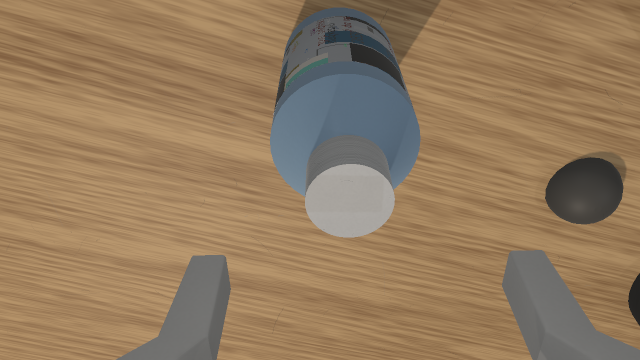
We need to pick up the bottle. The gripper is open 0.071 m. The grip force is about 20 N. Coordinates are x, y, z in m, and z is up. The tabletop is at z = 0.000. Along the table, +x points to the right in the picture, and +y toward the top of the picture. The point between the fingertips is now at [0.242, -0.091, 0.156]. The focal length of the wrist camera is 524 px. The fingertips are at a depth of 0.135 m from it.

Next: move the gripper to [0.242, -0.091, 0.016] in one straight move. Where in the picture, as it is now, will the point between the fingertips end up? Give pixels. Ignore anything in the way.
[344, 71]

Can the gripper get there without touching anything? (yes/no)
no

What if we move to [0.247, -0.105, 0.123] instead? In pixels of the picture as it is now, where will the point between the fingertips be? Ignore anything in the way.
[372, 234]

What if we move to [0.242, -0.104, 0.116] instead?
[355, 219]
